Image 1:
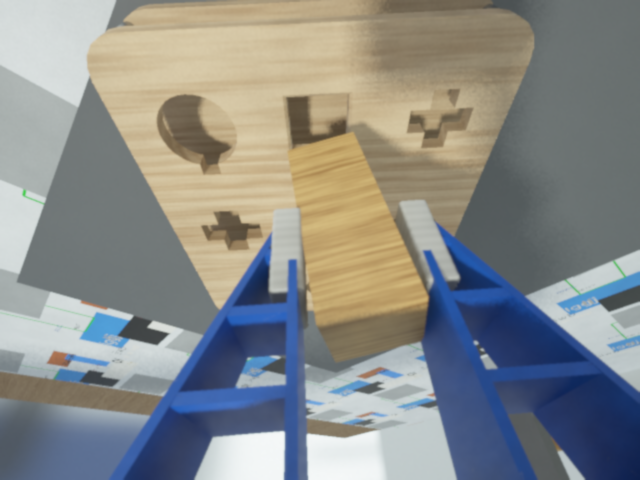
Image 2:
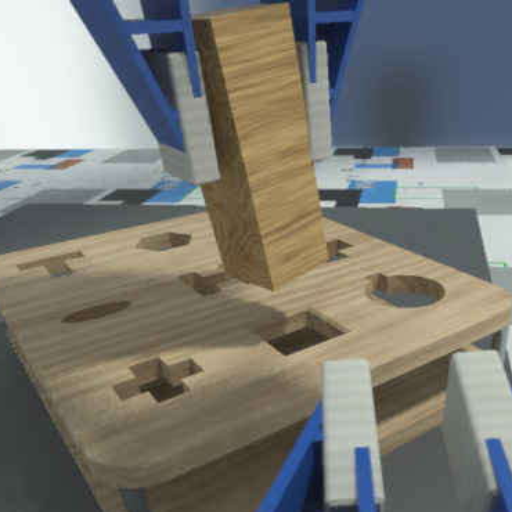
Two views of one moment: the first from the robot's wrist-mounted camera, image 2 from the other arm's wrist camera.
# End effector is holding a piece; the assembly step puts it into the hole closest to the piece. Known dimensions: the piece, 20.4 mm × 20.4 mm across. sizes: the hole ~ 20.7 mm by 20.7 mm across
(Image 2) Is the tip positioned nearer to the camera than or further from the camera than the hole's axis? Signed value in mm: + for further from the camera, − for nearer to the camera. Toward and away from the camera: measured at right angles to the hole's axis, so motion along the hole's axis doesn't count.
4

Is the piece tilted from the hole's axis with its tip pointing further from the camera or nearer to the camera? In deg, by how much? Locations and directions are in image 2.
Further, 3°

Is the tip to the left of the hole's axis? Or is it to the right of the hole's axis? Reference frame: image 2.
Left

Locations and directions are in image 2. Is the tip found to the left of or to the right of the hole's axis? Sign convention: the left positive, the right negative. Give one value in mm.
4

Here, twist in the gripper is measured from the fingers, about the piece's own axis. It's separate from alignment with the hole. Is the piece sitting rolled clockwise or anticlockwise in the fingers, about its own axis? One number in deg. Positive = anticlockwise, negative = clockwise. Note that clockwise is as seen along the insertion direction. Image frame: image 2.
10

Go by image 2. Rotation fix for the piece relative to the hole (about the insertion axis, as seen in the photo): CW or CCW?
CW

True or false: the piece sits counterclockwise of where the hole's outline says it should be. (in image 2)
True.
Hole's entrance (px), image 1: (318, 126)
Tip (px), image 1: (326, 168)
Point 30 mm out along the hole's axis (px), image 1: (323, 180)
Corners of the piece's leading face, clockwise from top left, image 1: (287, 150), (353, 131), (360, 184), (303, 199)
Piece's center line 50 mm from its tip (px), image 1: (366, 303)
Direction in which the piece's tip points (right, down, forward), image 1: [-0.16, -0.74, 0.66]
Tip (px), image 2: (277, 267)
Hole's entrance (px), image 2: (297, 328)
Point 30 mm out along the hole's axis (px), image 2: (287, 224)
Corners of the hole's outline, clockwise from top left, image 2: (248, 326), (307, 307), (347, 330), (286, 353)
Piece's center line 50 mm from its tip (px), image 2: (229, 53)
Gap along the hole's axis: 18 mm
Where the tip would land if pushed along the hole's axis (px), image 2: (283, 324)
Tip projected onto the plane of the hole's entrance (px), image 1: (323, 139)
